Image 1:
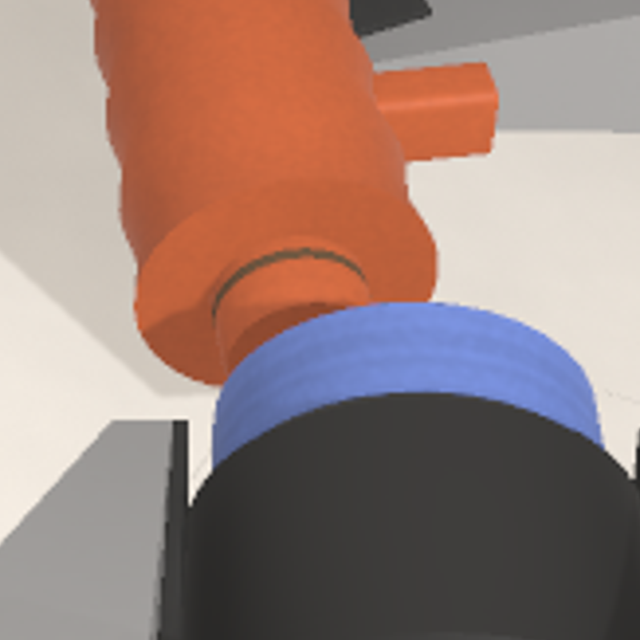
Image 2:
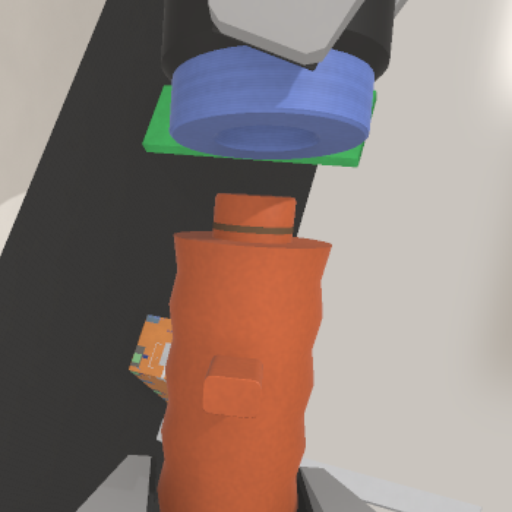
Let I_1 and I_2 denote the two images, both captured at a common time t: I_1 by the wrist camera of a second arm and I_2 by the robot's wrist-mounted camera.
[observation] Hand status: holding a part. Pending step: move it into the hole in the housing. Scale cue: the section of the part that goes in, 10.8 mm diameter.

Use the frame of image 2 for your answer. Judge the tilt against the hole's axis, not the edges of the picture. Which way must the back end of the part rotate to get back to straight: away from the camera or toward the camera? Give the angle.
Toward the camera, 10°
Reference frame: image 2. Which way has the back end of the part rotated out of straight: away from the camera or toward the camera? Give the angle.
Away from the camera, 10°
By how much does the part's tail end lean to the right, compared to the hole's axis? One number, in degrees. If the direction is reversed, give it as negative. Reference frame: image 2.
-1
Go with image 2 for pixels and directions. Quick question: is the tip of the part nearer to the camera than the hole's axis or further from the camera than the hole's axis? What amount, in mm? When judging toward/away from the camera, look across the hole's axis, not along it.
6.2 mm further
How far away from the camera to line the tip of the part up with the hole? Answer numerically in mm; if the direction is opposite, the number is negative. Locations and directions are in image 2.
-6.2
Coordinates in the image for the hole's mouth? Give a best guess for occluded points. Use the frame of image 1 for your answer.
(402, 421)
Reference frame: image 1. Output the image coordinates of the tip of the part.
(303, 355)
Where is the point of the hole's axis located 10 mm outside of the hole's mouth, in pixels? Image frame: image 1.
(393, 300)
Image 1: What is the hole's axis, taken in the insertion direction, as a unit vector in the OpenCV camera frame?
[-0.03, 0.68, -0.73]
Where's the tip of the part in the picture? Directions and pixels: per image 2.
(255, 195)
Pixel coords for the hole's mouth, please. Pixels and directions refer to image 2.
(265, 139)
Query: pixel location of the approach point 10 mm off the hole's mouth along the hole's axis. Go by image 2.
(259, 221)
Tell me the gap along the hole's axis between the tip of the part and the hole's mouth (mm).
5.9
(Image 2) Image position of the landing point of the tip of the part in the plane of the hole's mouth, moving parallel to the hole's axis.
(259, 150)
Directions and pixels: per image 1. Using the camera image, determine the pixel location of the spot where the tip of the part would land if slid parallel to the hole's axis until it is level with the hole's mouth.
(305, 427)
